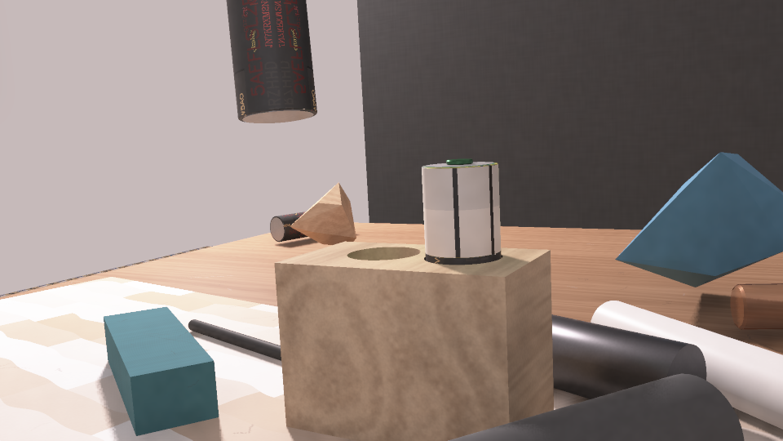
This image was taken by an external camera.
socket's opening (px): x=383, y=253
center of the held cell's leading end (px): x=278, y=117
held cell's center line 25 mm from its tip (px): x=268, y=24
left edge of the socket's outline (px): x=347, y=255
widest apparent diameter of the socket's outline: 73 px
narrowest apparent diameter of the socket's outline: 13 px
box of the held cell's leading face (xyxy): [238, 109, 317, 124]
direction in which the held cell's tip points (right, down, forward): [0.10, 1.00, -0.01]
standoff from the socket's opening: 41.0 mm
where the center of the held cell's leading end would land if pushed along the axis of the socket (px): x=288, y=268
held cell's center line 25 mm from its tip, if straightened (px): x=271, y=21
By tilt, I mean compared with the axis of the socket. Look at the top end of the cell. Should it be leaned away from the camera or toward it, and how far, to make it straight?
Toward the camera, 8 degrees
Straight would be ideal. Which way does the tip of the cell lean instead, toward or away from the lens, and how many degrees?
Toward the lens, 8°
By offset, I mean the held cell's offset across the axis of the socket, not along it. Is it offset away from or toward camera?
Toward
